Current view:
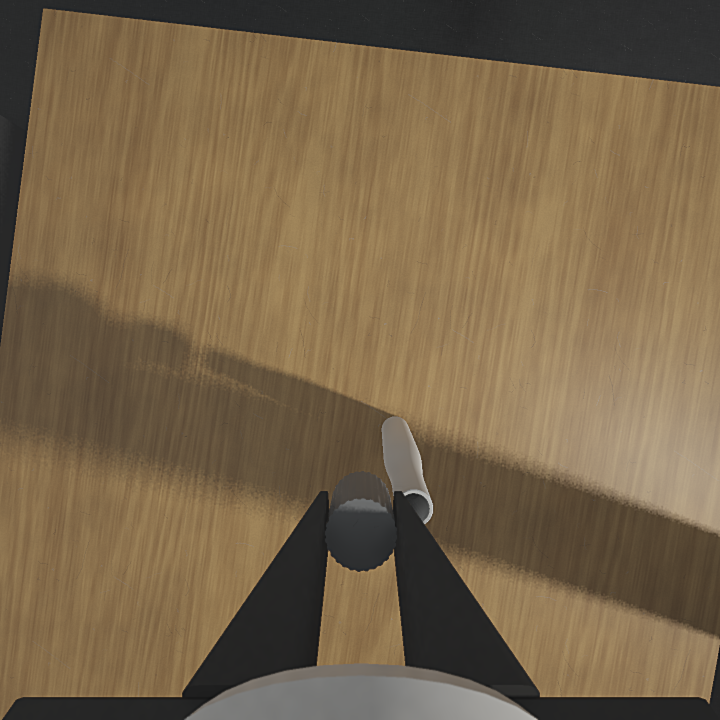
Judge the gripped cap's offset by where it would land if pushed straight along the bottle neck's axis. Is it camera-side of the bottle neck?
Yes.
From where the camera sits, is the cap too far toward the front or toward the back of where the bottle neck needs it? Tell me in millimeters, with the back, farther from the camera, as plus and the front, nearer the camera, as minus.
-4.7 mm
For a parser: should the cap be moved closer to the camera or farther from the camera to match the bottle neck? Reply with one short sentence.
It should be moved farther from the camera.
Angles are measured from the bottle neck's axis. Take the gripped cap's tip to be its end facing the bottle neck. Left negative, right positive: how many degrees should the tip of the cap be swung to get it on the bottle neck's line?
3°
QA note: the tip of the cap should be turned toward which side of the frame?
Right
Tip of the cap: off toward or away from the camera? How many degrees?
Away, 2°
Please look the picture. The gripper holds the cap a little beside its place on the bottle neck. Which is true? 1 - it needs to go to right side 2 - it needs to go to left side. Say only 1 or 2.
1
